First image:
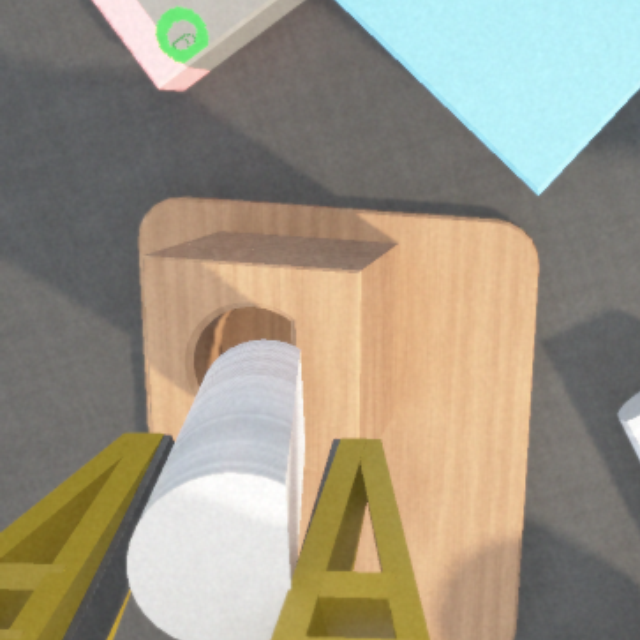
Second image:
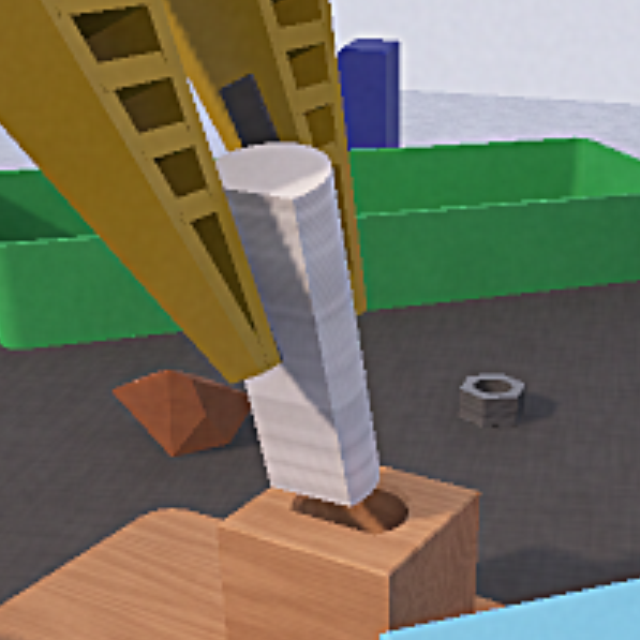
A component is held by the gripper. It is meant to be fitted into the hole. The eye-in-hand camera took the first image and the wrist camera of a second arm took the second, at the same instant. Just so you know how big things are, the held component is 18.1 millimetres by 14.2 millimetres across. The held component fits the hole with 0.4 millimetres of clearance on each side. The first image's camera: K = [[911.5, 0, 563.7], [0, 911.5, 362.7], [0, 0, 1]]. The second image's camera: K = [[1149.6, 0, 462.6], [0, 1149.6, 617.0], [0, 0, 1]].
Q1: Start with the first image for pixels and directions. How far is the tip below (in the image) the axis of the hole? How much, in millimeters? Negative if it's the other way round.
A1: 2.9
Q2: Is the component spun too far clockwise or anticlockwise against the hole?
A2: anticlockwise
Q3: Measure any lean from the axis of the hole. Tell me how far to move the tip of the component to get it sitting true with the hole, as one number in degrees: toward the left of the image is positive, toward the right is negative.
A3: -14°
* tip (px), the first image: [266, 399]
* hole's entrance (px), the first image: [253, 368]
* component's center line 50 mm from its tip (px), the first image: [233, 555]
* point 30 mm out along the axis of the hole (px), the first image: [170, 433]
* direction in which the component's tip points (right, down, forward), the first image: [-0.24, -0.26, 0.93]
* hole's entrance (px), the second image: [352, 506]
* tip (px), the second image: [325, 477]
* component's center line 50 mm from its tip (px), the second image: [265, 185]
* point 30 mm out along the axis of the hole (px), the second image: [349, 335]
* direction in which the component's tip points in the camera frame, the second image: [0.07, 0.69, 0.72]
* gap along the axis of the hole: 6.6 mm
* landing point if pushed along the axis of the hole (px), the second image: [326, 512]
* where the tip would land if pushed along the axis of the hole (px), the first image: [279, 386]
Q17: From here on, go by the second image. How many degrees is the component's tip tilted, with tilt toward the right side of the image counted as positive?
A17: 7°
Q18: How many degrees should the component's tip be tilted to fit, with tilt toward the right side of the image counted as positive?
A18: -7°
